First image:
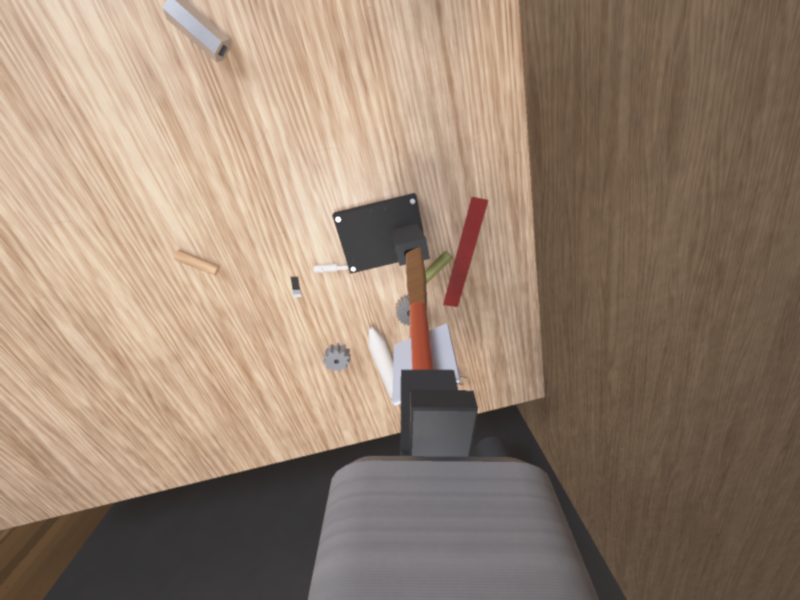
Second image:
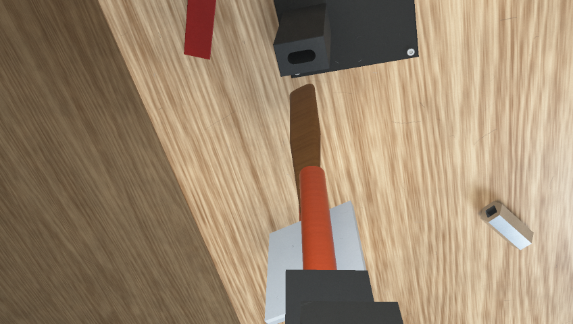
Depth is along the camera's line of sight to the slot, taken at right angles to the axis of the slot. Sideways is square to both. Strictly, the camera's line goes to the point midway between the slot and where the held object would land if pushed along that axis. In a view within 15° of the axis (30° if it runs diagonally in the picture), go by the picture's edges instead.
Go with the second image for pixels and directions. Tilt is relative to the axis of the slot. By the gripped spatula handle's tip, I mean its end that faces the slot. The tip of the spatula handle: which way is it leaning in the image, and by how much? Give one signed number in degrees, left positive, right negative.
4°
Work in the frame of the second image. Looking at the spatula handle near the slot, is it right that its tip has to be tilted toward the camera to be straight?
Yes
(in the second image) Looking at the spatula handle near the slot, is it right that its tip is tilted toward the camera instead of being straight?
No
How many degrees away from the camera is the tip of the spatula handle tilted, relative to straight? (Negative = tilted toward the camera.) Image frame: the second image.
5°
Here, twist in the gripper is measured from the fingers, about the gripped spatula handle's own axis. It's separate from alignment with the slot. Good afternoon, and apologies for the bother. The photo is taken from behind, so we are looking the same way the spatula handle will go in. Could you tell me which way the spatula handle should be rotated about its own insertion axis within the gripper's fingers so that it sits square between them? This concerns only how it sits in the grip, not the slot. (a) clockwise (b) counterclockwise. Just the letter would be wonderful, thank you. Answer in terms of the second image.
a
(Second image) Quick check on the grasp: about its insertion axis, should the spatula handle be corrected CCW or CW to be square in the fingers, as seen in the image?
CW
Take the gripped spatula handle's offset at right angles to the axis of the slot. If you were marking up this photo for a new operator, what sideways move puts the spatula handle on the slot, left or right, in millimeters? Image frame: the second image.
Left, 3.3 mm
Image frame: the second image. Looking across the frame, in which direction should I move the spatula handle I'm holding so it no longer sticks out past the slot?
To the left.
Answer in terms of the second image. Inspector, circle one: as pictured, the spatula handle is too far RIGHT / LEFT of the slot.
Right
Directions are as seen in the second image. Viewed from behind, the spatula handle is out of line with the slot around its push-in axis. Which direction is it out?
Counterclockwise
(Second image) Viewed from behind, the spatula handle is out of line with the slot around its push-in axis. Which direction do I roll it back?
Clockwise
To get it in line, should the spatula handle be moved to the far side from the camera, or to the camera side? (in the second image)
To the camera side, 8.2 mm.
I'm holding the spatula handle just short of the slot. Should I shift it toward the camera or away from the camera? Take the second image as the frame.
I should shift it toward the camera.
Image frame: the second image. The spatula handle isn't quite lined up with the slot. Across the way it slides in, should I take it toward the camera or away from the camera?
toward
